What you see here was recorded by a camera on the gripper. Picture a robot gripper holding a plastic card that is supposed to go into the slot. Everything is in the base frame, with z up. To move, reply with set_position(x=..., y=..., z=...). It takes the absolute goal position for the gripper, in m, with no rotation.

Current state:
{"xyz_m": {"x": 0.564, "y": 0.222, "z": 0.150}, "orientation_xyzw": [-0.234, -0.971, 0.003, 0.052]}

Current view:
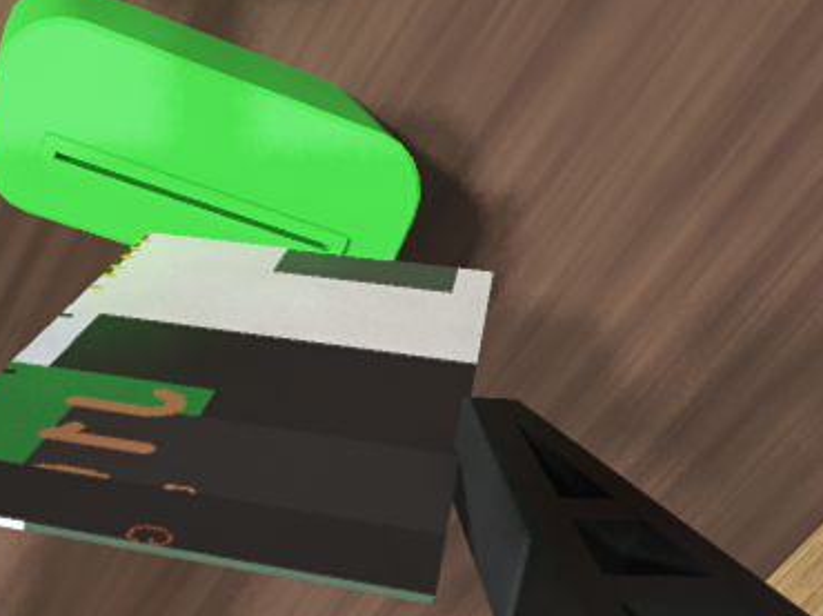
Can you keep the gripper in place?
set_position(x=0.564, y=0.222, z=0.150)
